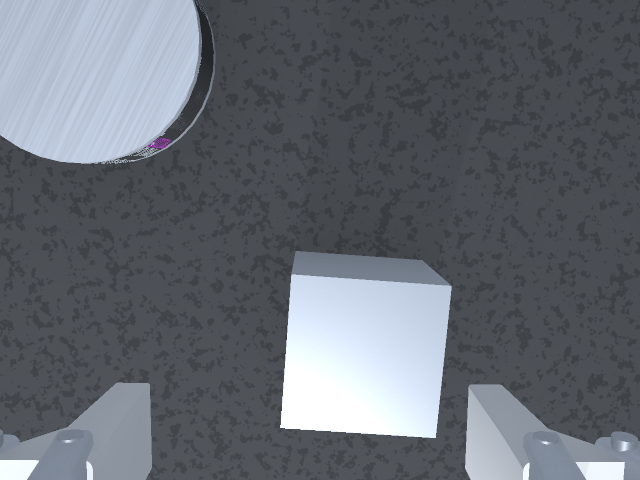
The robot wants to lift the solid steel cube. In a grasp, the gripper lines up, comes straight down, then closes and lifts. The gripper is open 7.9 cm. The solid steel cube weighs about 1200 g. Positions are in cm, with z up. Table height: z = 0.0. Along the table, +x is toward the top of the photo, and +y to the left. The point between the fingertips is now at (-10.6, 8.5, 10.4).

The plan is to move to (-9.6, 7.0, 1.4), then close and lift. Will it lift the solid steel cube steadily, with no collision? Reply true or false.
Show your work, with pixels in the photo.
Open fingertips: (248, 303) and (447, 304)
Their height above the table: 1.4 cm
Way in: clear.
The fingers overlap it by 3.9 cm from their tips.
Width at the pads: 5.2 cm
Once gripped, the pads press on it head-on.
Weight: about 1200 g
Center of mass: (358, 335), 0.9 cm horizontally from the middle of where it's gripped
The pads can hold that.
Answer: true

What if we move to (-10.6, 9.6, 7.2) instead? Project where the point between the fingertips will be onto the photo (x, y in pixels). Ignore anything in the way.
(272, 383)

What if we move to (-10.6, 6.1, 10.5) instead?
(405, 429)

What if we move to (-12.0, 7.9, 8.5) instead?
(332, 447)

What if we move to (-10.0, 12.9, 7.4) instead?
(160, 366)

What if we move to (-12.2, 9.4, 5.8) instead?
(283, 414)

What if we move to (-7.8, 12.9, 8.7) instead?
(145, 305)

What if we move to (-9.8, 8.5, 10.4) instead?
(309, 398)
